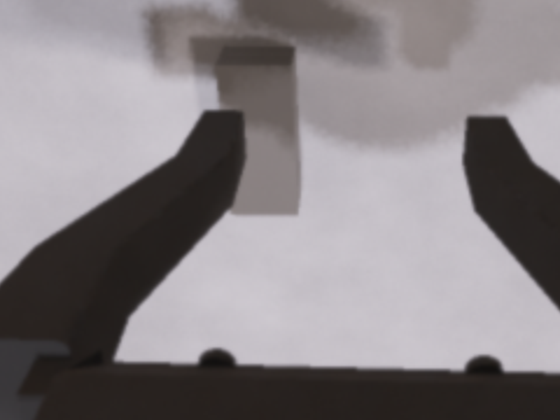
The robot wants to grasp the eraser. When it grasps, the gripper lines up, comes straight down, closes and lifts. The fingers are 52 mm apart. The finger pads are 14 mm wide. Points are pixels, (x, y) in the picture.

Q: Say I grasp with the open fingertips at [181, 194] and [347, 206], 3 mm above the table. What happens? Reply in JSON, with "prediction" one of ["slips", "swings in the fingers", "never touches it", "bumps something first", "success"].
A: {"prediction": "success"}
